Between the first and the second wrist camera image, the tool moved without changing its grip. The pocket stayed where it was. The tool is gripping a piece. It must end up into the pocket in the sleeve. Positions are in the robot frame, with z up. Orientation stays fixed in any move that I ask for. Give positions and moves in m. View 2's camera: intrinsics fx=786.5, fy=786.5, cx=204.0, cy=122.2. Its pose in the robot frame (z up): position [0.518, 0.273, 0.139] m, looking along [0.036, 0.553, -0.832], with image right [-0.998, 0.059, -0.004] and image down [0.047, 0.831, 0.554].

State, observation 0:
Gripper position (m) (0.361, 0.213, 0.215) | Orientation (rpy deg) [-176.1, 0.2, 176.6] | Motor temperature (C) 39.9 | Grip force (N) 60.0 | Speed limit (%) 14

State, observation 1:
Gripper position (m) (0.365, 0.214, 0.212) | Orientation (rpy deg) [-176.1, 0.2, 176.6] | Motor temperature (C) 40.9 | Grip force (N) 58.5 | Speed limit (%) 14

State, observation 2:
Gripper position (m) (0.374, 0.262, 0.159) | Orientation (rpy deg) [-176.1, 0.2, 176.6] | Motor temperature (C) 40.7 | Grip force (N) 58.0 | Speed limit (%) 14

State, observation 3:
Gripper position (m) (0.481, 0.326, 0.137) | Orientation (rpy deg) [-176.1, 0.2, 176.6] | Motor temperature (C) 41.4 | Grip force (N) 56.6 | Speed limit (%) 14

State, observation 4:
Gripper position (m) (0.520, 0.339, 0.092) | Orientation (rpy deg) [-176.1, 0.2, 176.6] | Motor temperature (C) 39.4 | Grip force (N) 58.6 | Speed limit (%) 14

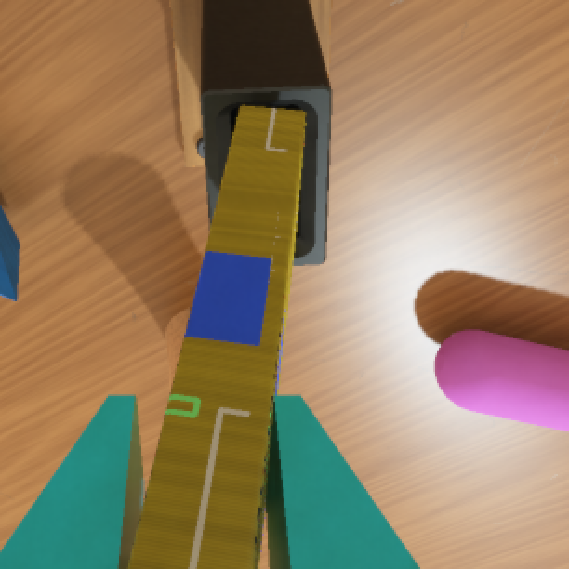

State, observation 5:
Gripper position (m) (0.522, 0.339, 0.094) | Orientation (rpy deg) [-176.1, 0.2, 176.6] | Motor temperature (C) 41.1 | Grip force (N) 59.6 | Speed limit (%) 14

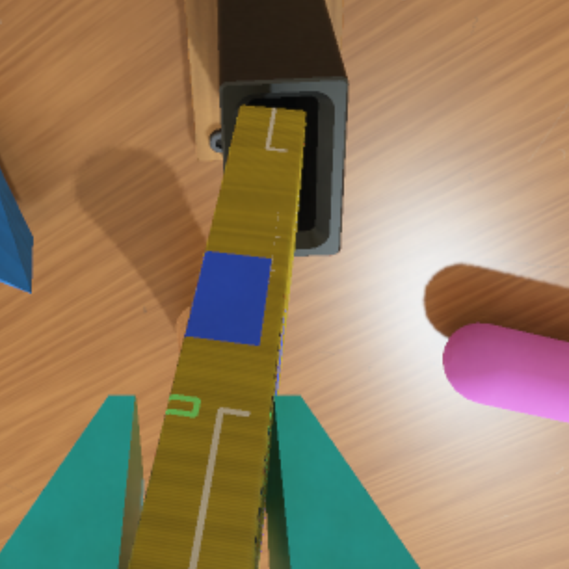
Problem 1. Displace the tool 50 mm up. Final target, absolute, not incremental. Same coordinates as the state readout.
(0.522, 0.339, 0.144)
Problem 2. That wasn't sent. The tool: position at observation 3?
(0.481, 0.326, 0.137)
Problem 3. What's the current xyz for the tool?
(0.522, 0.339, 0.094)
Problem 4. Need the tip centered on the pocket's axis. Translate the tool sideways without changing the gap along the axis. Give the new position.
(0.519, 0.344, 0.094)
